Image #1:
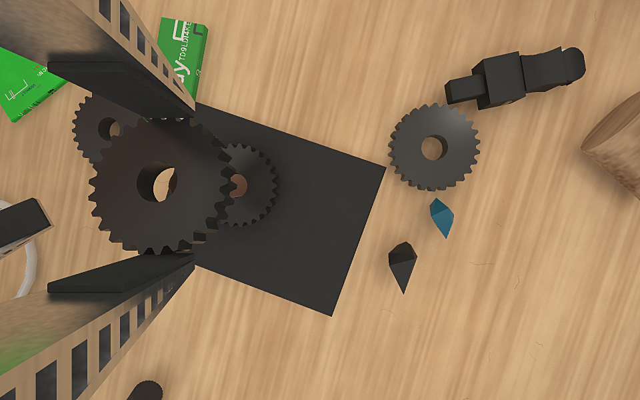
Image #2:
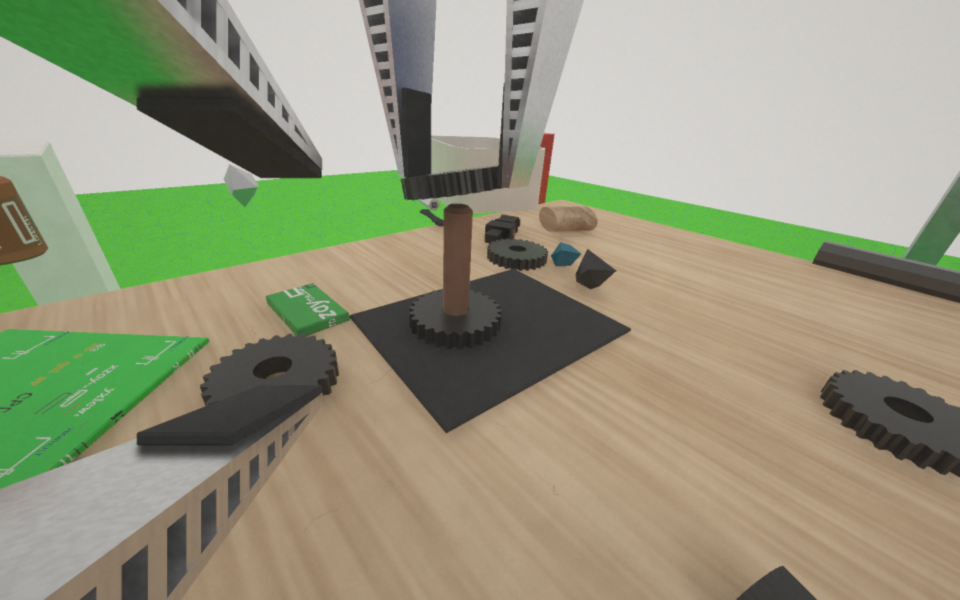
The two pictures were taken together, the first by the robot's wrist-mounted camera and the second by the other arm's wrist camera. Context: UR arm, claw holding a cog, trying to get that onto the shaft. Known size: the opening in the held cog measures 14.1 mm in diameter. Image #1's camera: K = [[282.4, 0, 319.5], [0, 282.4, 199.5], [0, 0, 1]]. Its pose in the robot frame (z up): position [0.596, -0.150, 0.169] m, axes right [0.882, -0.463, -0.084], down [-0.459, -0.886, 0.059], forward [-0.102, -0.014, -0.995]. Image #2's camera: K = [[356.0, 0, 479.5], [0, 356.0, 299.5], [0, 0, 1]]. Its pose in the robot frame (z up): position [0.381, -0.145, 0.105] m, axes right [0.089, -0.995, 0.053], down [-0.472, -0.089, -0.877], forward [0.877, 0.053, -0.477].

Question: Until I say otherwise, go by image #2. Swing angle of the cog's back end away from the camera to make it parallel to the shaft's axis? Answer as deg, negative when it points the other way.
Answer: -8
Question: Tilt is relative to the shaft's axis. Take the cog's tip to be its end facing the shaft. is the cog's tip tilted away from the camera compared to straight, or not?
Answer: no
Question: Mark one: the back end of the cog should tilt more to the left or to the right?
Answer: right
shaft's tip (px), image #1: x=181, y=186
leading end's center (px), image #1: x=172, y=186
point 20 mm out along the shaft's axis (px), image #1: x=145, y=187
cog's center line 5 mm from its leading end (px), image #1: x=163, y=183
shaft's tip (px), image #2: x=458, y=205
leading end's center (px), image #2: x=458, y=191
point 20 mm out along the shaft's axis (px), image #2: x=459, y=158
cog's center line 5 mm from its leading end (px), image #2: x=456, y=179
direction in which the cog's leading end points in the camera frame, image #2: [0.12, 0.93, 0.36]
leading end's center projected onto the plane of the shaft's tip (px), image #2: x=458, y=205
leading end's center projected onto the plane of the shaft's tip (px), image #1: x=181, y=186
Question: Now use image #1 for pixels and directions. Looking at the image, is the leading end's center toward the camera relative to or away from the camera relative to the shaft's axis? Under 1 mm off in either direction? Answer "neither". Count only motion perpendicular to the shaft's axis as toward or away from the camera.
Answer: neither
